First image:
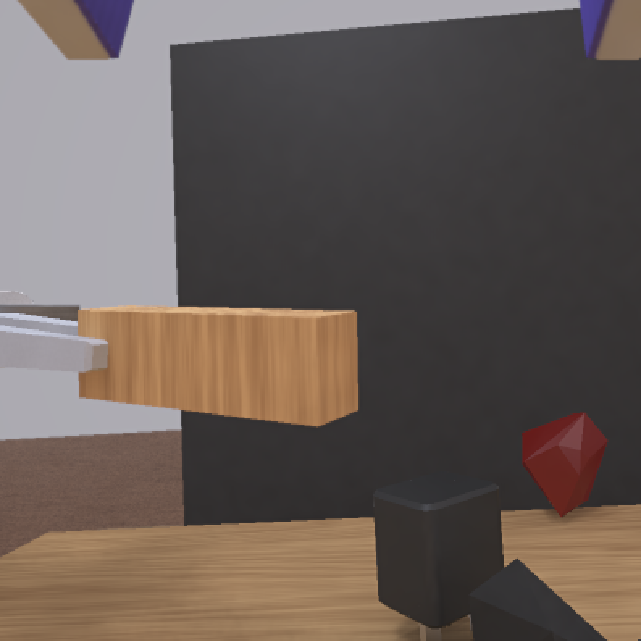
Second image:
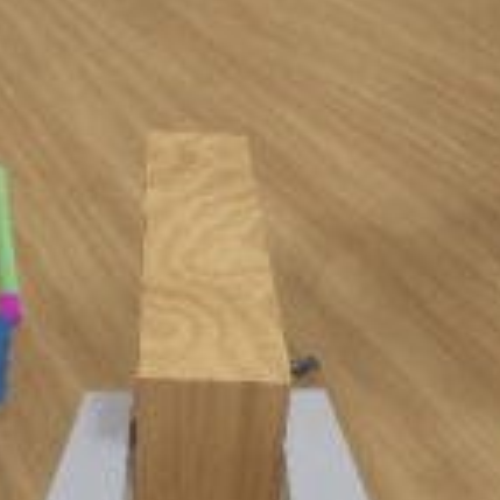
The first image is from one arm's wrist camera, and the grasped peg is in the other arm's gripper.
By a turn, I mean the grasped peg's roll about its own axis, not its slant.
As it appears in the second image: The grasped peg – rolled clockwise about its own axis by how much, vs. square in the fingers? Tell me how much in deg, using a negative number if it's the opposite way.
+4
